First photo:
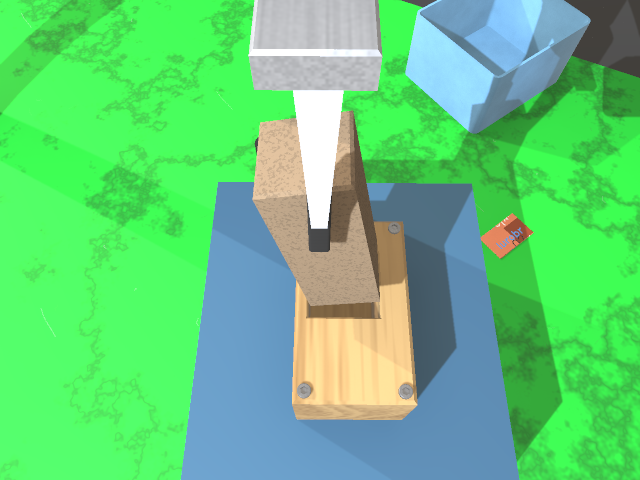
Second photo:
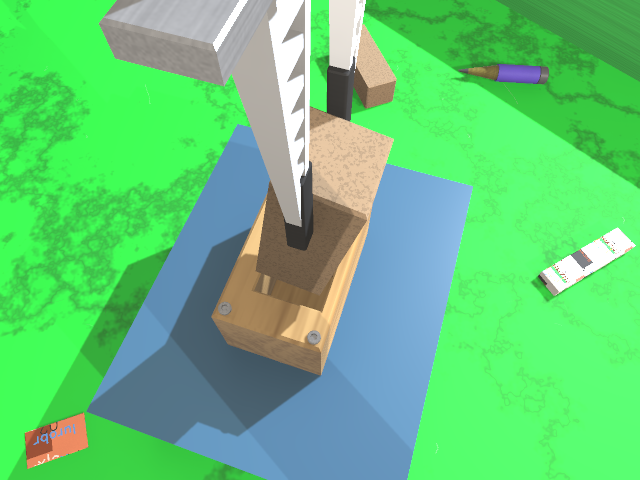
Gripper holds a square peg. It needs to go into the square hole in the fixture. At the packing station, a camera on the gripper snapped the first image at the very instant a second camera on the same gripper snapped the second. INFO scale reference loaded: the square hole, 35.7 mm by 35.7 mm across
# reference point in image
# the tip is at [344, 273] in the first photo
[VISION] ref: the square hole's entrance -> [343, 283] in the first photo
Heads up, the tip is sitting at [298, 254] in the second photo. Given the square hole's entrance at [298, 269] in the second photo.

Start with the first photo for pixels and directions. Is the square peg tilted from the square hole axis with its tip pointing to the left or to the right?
Right
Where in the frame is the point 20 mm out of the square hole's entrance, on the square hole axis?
[345, 267]
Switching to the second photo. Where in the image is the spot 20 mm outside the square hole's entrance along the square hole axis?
[297, 252]
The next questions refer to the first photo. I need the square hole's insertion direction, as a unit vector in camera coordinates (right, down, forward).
[0.00, 0.46, 0.89]
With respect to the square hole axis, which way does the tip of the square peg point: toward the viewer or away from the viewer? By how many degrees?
Toward, 1 deg
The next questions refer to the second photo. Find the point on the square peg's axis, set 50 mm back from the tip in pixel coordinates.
[314, 211]
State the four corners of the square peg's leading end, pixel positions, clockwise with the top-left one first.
[280, 217], [336, 239], [317, 293], [258, 270]
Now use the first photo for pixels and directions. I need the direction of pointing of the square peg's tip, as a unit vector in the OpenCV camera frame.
[0.19, 0.49, 0.85]
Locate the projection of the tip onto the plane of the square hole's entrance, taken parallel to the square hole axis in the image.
[343, 285]
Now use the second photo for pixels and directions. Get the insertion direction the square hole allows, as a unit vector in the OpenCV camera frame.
[0.00, 0.46, 0.89]
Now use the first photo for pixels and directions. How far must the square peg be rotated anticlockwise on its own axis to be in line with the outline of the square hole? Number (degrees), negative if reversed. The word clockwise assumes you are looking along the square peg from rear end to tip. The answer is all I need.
0
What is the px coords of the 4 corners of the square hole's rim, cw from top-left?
[309, 251], [377, 252], [380, 317], [308, 316]
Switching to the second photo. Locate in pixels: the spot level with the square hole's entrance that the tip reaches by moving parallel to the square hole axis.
[299, 267]
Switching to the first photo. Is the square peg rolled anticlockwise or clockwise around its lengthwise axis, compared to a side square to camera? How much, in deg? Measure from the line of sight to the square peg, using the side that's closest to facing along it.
Clockwise, 16 deg
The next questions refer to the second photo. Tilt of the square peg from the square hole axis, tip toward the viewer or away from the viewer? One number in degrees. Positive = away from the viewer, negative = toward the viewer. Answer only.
7
